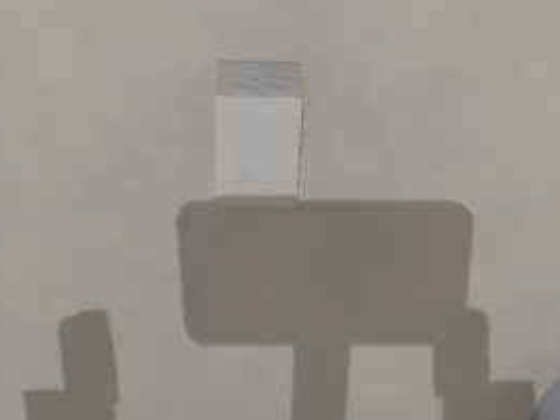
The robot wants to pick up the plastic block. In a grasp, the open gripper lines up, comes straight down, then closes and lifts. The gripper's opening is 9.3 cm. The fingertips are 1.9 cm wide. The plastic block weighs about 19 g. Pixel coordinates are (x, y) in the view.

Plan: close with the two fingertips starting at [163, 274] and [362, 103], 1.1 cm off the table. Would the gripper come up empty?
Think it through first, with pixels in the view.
Way in: clear.
The fingers overlap it by 1.1 cm from their tips.
They meet a corner or a slope.
That's too steep for friction to hold.
Answer: Yes
